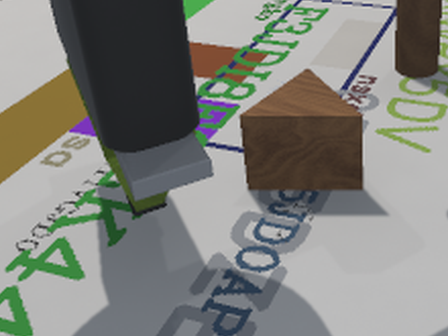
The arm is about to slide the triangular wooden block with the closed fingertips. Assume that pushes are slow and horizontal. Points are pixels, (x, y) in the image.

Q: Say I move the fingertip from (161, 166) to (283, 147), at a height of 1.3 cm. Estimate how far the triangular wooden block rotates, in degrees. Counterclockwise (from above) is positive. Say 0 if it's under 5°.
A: 20
